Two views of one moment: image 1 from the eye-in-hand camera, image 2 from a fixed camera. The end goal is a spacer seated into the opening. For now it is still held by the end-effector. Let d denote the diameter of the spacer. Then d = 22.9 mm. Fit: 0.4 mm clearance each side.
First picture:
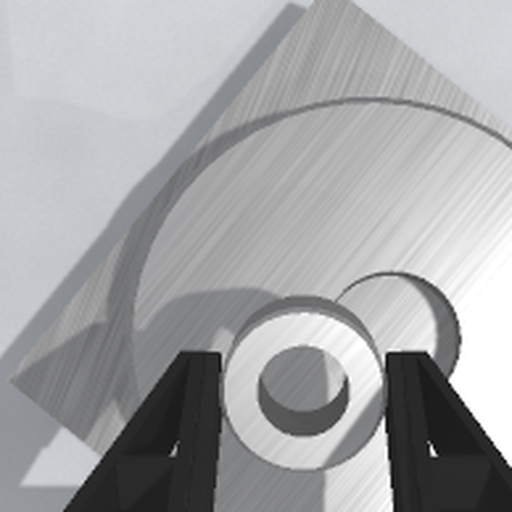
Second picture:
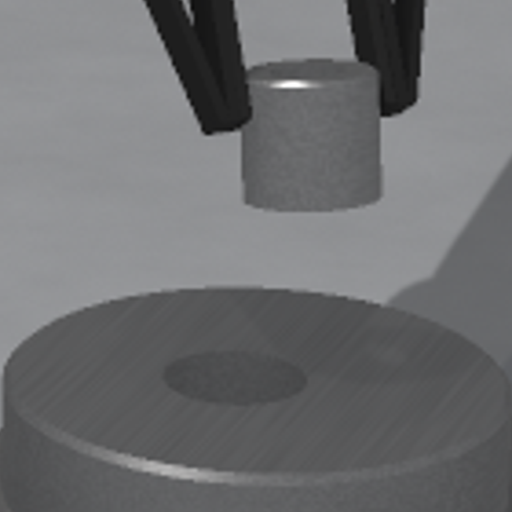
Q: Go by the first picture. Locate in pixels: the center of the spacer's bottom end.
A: (303, 370)
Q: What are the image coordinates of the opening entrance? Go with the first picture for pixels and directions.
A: (392, 340)
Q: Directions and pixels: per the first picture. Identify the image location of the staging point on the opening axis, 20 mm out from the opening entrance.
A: (397, 336)
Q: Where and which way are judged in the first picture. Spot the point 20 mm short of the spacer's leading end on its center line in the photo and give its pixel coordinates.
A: (303, 390)
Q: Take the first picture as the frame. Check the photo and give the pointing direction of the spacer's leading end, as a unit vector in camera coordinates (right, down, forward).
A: [0.00, -0.15, 0.99]
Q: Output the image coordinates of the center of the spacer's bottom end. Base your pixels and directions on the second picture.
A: (312, 197)
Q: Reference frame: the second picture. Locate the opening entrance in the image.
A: (234, 377)
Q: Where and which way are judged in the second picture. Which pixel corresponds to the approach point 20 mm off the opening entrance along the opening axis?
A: (238, 263)
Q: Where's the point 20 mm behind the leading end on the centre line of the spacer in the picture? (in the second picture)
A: (308, 78)
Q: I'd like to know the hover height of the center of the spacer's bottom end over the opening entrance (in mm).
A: 28.2 mm
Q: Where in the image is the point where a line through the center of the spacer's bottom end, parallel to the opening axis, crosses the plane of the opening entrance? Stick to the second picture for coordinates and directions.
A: (306, 357)
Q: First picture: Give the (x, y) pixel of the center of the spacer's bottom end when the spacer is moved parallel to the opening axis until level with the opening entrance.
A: (306, 371)
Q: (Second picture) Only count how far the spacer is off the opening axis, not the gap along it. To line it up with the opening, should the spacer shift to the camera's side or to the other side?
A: the camera's side
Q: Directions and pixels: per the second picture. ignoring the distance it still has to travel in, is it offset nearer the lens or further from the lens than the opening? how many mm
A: further from the lens, 10.2 mm
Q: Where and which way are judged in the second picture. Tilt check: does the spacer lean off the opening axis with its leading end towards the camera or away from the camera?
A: Towards
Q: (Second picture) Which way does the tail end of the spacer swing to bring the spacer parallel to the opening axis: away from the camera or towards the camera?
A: Towards
